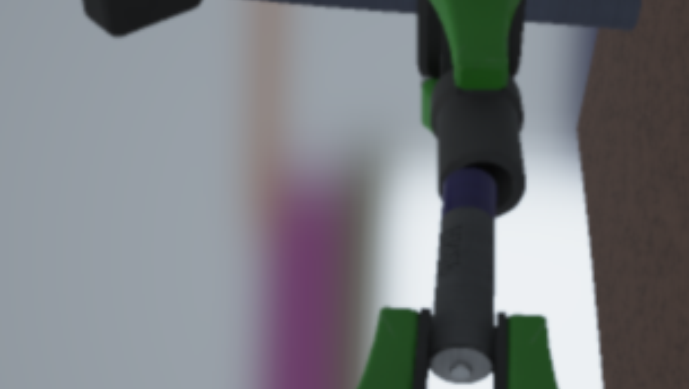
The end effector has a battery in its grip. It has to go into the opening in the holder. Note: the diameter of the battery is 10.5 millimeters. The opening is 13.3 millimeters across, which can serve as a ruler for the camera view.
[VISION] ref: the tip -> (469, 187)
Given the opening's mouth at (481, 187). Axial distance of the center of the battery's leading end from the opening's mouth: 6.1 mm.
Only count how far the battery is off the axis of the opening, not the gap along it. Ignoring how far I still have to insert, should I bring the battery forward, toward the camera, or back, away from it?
I should bring it back.

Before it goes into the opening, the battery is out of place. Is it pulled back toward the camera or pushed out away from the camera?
Pulled back

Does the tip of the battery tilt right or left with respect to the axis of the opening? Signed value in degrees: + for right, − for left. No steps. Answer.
+4

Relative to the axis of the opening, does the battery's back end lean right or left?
Left

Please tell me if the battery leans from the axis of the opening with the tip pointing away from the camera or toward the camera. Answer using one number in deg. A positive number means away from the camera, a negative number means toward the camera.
-1

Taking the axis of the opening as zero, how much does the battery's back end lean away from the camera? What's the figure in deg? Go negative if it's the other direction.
+1
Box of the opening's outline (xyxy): [449, 161, 514, 212]
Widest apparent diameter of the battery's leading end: 51 px
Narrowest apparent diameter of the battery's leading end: 39 px
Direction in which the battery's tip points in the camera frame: [0.02, -0.70, 0.72]
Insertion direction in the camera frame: [-0.04, -0.68, 0.74]
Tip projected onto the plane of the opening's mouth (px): (468, 169)
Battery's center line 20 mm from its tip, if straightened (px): (473, 257)
